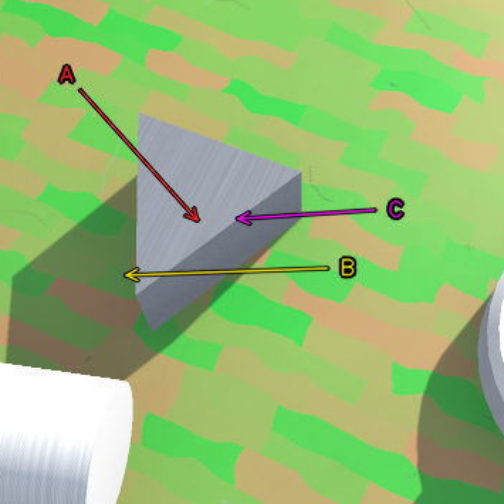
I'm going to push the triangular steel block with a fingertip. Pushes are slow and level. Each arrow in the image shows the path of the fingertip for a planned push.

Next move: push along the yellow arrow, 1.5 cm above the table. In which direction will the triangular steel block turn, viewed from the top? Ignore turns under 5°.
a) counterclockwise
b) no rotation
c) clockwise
c
